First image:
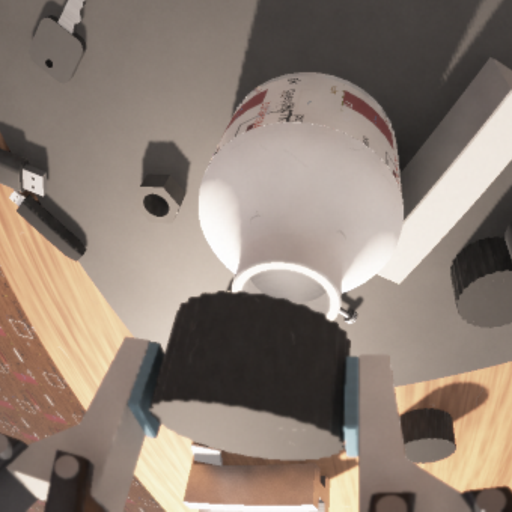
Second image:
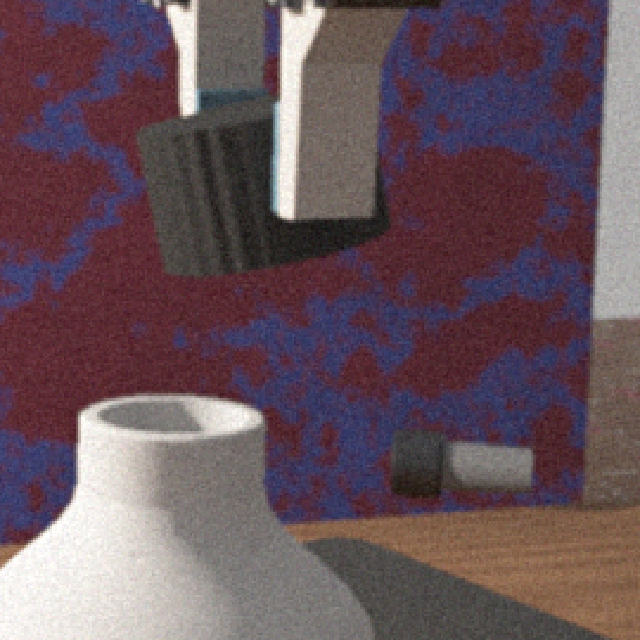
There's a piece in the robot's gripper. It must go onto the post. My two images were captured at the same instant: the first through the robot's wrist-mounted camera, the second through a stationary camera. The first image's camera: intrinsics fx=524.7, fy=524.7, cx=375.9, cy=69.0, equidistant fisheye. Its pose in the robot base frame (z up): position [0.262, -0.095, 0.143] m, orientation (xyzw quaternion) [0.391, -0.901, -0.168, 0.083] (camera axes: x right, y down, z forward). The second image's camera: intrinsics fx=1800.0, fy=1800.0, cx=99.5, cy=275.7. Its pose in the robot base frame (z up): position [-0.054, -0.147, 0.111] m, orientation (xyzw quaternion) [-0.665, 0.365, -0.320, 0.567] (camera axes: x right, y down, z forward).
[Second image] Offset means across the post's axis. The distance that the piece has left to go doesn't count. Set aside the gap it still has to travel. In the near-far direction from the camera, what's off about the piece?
It's too far from the camera.

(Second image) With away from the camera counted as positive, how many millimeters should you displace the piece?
-5.8 mm

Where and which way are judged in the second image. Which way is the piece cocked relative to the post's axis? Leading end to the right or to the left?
Right

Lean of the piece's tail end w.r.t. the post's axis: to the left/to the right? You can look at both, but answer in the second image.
Left

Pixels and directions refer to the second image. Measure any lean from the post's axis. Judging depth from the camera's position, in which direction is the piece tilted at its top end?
Toward the camera's position

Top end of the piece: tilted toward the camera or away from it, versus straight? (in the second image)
Toward

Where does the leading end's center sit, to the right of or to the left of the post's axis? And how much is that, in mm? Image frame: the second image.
Right, 16.5 mm

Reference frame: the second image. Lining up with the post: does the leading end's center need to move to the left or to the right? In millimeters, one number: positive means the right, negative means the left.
-16.5
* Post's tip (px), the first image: (285, 300)
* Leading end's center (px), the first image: (262, 336)
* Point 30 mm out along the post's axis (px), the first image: (271, 389)
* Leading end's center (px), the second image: (277, 246)
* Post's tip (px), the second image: (172, 415)
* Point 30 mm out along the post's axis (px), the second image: (176, 235)
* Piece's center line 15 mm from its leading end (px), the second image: (259, 158)
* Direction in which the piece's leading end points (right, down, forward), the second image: [0.21, 0.97, 0.16]
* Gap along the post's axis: 27.6 mm
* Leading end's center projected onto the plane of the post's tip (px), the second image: (272, 410)
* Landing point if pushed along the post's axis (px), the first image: (278, 254)
